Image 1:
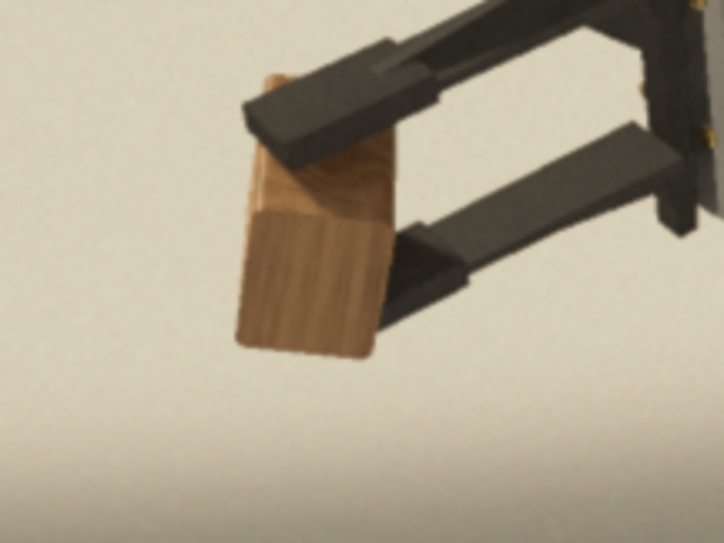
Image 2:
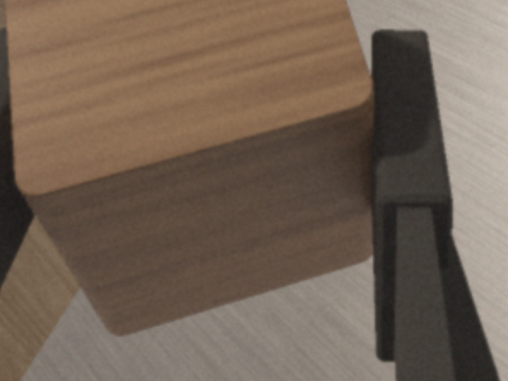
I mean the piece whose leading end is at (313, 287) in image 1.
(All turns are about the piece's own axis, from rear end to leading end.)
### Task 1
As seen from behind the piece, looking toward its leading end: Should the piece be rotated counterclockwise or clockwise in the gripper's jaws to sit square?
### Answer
Clockwise
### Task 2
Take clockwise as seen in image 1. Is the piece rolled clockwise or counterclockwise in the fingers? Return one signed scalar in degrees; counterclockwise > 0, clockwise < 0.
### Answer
-16
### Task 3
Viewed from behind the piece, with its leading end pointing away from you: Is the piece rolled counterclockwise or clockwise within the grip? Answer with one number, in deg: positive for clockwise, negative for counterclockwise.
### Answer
-16
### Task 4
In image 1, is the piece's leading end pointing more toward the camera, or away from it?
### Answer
Toward
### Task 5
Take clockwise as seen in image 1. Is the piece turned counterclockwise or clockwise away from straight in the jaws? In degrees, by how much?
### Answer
16 degrees clockwise
